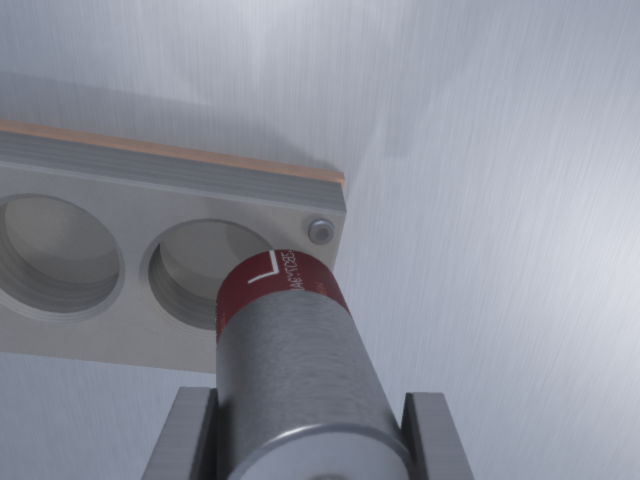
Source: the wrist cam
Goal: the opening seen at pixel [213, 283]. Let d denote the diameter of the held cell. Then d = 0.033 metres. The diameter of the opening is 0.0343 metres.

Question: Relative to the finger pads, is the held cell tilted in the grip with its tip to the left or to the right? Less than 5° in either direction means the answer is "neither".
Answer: Left

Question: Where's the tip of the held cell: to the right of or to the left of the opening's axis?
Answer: Right

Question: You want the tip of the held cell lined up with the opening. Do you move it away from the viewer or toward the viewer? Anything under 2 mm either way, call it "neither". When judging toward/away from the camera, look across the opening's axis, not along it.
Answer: Toward

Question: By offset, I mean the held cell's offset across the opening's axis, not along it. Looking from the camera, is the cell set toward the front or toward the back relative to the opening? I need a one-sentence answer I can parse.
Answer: It is set toward the back.

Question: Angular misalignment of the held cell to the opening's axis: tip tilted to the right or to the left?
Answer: Left

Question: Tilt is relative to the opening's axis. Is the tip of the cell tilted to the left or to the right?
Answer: The tip is tilted to the left.

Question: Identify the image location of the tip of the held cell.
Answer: (279, 305)

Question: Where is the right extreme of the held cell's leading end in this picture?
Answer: (339, 307)

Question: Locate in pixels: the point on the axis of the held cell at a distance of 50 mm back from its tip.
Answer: (309, 450)

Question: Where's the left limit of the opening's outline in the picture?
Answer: (146, 276)

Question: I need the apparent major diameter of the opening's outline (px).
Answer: 133 px

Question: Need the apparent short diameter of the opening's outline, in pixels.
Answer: 108 px

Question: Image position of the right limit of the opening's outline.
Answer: (278, 290)

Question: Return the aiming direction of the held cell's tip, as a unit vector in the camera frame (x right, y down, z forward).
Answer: [-0.18, -0.41, 0.89]

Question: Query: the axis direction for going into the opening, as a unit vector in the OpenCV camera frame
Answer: [-0.05, -0.49, 0.87]

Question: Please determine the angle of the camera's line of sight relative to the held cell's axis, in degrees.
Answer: 32°

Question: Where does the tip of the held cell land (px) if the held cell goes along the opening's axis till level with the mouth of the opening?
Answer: (279, 299)

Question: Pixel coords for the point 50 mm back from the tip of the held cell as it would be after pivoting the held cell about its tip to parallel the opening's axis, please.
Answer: (274, 468)
